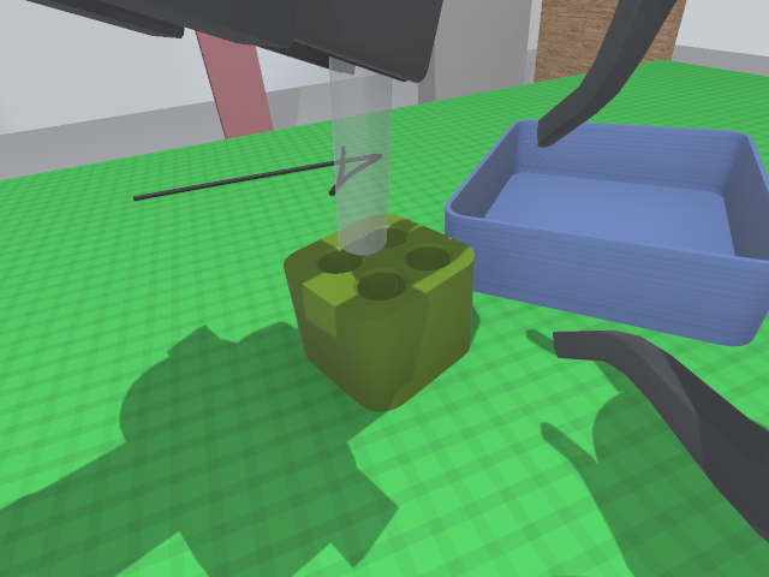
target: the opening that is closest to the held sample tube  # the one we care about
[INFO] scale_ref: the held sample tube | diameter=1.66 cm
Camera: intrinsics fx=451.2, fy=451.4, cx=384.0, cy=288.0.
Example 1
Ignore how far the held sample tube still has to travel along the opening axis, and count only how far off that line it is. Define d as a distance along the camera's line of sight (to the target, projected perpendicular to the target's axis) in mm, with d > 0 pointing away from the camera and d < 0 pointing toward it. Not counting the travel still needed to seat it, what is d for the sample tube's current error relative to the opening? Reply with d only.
5

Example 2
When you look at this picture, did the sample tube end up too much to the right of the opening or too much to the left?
left

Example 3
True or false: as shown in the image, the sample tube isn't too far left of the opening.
False

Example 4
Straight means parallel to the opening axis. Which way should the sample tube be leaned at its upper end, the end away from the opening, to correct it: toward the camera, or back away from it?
Back away from it

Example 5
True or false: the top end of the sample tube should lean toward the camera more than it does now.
False

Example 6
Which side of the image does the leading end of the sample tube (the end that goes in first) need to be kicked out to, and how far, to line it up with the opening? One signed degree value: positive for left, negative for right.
-5°

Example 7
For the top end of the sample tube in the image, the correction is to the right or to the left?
left

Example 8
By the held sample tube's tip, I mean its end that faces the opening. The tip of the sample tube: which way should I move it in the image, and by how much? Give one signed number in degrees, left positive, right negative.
-5°
